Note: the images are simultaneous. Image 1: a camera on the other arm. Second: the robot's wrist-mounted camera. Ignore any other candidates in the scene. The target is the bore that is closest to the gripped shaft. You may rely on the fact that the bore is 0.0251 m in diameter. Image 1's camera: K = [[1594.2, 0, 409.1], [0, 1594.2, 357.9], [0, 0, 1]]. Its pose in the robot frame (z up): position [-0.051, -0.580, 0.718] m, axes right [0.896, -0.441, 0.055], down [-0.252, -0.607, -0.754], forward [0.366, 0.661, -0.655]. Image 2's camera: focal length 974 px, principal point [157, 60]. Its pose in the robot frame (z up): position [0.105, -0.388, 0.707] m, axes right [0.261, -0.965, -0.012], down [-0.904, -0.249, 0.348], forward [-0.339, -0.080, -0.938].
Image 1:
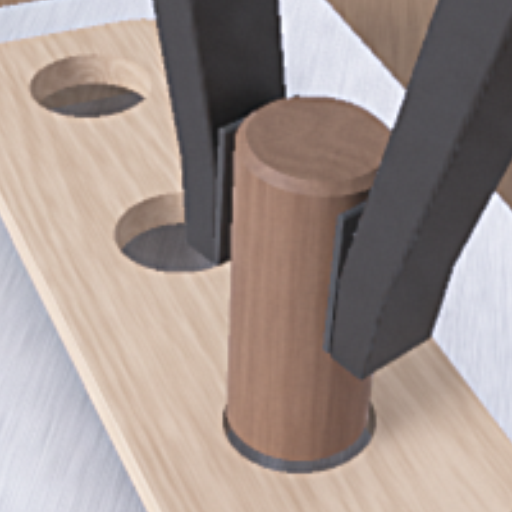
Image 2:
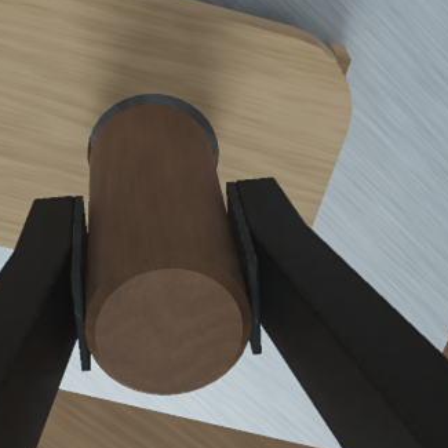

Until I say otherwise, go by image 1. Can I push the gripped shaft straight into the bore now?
No. Swing the gripped shaft's rear end 3° to the left and 3° away from the viewer, pivoting on its tip. Then slide it straight in.

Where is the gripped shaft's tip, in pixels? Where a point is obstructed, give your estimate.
[297, 414]

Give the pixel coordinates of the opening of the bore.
[299, 418]

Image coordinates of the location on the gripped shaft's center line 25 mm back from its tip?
[306, 299]

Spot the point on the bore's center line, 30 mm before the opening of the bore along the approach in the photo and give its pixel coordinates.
[301, 273]

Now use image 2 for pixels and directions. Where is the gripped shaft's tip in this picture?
[150, 157]

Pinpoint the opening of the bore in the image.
[153, 154]

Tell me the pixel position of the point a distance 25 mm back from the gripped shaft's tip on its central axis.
[157, 222]

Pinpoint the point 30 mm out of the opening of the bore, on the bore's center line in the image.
[150, 235]

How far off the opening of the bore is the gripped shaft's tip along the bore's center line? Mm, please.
0.8 mm

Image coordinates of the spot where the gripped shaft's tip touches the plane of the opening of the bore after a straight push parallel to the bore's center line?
[150, 155]

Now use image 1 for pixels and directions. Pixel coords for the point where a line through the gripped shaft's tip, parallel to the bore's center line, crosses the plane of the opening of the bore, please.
[297, 418]

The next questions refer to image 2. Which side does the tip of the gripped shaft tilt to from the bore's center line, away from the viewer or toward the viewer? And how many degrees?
1° away
